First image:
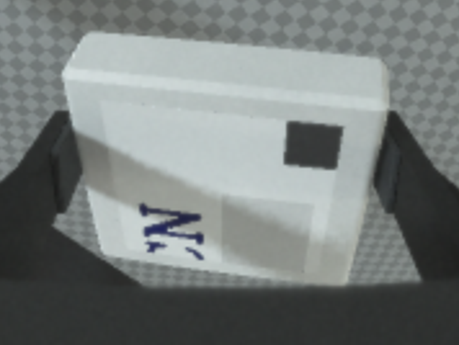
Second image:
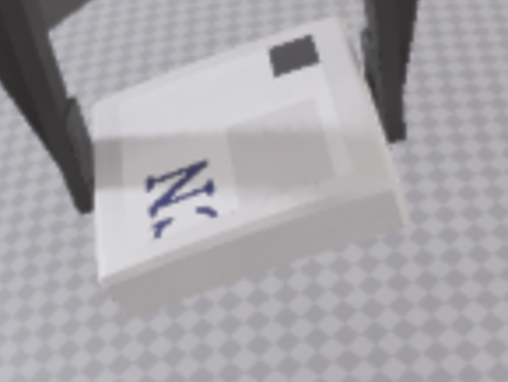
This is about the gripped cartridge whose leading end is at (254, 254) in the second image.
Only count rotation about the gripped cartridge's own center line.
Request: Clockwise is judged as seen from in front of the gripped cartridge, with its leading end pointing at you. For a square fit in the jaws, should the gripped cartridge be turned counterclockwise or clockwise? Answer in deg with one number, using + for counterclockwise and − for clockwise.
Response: -9

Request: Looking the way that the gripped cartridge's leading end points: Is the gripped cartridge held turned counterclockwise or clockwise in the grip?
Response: clockwise

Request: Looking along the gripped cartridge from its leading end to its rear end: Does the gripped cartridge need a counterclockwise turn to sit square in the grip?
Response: no

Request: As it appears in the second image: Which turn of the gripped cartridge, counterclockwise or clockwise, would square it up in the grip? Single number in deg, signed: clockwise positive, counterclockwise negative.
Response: 9
